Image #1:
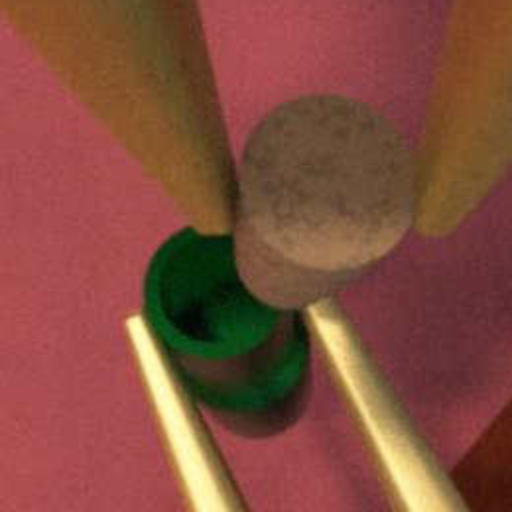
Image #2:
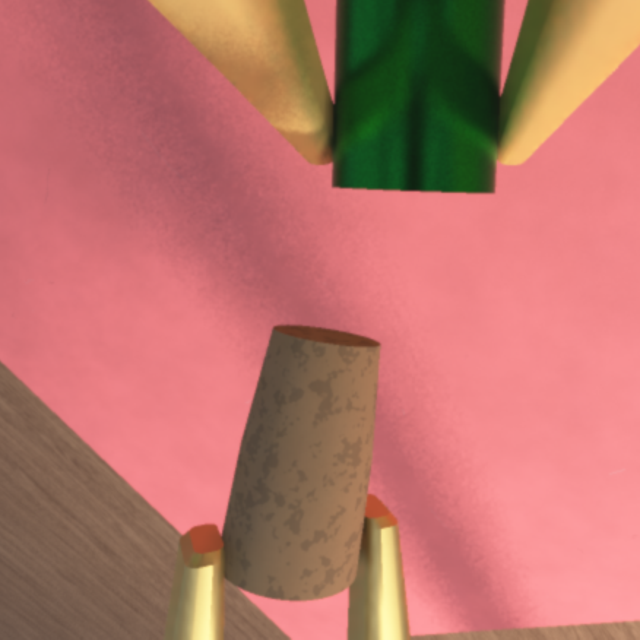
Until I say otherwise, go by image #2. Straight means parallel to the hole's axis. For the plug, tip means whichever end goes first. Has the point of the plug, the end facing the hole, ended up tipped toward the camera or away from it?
Away from it
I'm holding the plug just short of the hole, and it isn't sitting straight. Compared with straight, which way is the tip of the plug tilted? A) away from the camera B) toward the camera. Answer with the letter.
A
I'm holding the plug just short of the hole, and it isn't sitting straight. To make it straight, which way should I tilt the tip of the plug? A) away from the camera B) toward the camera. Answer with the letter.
B
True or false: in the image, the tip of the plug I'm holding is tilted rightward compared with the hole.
True
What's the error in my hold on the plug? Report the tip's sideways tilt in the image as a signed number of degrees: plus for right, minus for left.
8°
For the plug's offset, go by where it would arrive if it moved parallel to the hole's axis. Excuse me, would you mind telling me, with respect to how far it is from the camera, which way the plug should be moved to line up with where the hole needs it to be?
Farther from the camera
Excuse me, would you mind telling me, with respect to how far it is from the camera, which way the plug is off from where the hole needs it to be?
Too near the camera
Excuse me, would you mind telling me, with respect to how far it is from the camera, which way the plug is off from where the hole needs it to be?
Too near the camera
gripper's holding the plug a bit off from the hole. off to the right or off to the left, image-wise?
to the left
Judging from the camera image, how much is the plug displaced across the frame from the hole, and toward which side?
15 mm toward the left
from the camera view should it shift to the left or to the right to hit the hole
to the right
